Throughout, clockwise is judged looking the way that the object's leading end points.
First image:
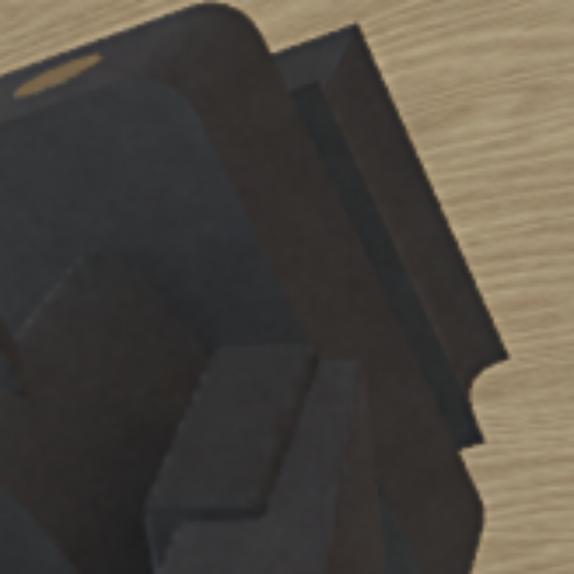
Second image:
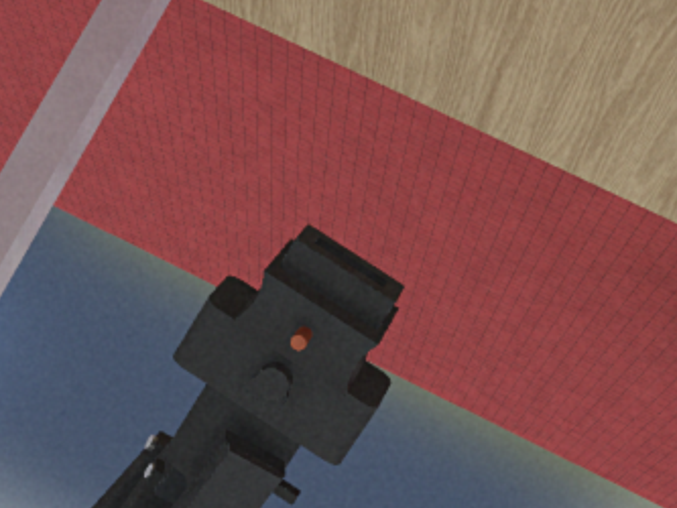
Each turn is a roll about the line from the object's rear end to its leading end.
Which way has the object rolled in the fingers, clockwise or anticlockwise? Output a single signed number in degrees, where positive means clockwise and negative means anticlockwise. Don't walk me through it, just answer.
-19.4
